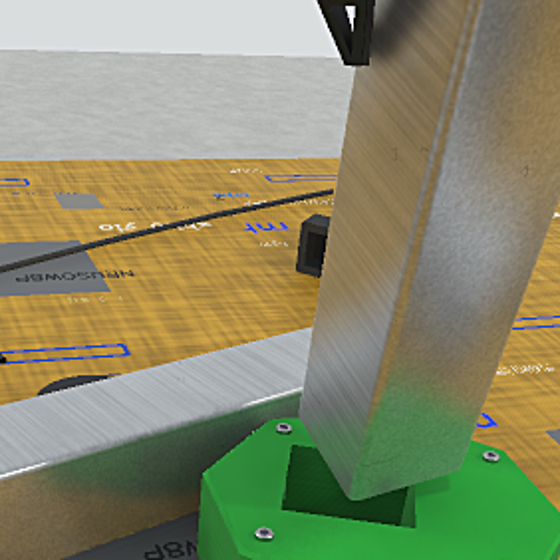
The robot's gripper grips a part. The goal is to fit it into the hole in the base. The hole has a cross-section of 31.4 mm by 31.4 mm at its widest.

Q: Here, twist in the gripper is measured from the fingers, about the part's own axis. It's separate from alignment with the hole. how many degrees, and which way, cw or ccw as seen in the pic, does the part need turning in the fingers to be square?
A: 31° cw
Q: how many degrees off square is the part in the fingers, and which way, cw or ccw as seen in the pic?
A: 31° ccw
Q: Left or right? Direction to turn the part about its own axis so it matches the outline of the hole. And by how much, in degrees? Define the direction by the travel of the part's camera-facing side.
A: Left, 31 deg
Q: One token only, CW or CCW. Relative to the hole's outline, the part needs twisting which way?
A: CW
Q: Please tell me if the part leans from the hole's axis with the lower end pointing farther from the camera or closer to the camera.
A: Farther
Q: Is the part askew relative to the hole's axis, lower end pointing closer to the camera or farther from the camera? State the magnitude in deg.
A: Farther, 18 deg
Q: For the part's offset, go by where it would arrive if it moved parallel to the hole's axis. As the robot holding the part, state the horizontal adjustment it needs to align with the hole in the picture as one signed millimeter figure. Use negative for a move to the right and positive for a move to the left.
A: +5 mm
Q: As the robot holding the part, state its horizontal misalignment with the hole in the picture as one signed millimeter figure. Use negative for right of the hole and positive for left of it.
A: -5 mm
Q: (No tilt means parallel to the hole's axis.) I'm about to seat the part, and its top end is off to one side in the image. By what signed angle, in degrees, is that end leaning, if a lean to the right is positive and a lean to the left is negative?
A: 2°
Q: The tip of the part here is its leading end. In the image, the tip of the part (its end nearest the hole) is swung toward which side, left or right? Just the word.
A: left
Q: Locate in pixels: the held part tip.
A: (379, 440)
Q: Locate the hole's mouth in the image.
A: (350, 484)
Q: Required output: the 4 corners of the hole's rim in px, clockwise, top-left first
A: (291, 444), (414, 461), (415, 528), (280, 509)
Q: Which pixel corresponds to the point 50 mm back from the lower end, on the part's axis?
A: (425, 263)
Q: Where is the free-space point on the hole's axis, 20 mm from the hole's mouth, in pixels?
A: (364, 409)
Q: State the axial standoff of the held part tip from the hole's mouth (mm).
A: 12 mm
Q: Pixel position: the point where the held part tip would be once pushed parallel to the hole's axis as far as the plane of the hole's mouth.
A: (370, 482)
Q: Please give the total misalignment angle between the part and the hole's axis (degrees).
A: 18 deg
